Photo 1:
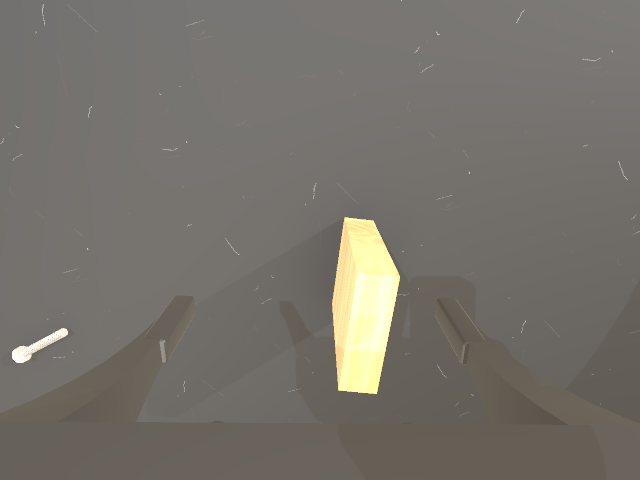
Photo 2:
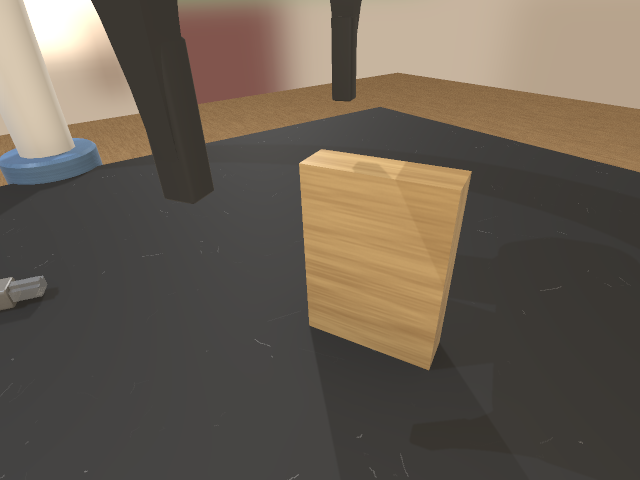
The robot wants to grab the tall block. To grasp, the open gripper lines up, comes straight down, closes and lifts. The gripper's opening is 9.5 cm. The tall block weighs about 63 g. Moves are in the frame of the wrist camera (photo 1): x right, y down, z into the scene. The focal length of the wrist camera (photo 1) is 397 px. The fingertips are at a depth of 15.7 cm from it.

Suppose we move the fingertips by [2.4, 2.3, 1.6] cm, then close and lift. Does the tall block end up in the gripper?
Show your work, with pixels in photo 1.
Open fingertips: [262, 351] and [479, 353]
Their height above the table: 9.9 cm
Way in: clear.
Between the pads: nothing. They close 1.0 cm short of it.
Answer: No
